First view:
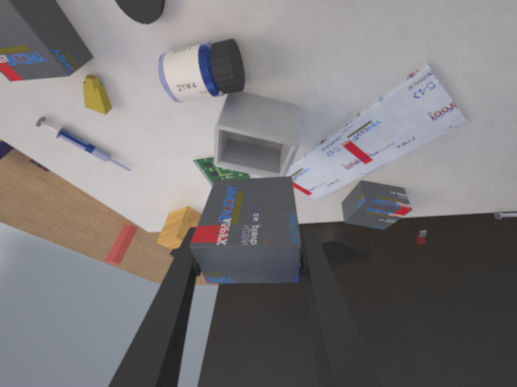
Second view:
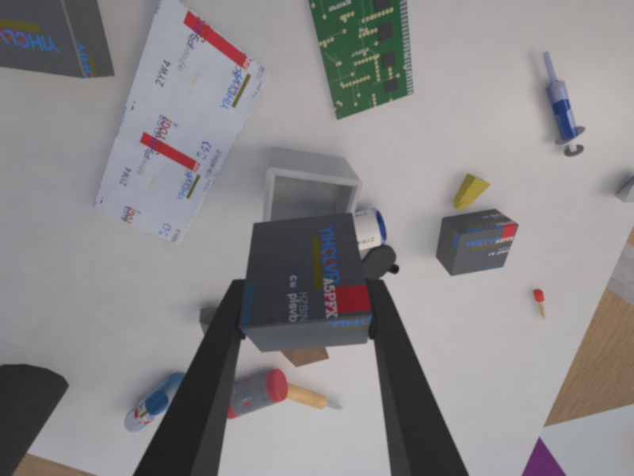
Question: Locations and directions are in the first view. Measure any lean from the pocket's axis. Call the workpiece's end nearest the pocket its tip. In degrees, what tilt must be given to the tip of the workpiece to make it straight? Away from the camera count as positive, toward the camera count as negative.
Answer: -17°
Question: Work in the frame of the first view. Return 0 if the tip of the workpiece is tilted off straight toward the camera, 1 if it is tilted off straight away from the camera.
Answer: 1
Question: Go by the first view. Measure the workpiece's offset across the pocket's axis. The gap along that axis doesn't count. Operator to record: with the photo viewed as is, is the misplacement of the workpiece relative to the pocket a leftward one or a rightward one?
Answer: Rightward
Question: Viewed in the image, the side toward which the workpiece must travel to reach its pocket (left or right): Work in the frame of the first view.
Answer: Left
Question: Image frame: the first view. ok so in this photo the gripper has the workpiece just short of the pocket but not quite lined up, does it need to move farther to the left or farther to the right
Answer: farther to the left
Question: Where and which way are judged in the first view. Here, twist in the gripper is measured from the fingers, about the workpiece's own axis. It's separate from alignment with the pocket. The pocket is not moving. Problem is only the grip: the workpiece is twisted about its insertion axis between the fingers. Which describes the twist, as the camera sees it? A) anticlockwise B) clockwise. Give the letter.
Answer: A
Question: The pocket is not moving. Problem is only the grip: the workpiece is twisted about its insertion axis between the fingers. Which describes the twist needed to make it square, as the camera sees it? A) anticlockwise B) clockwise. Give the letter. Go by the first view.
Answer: B
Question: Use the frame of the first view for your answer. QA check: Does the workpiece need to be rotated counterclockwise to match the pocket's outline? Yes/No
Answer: No
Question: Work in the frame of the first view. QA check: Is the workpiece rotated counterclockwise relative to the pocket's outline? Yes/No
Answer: Yes
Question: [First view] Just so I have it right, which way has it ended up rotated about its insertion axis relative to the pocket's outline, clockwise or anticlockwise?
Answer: Anticlockwise
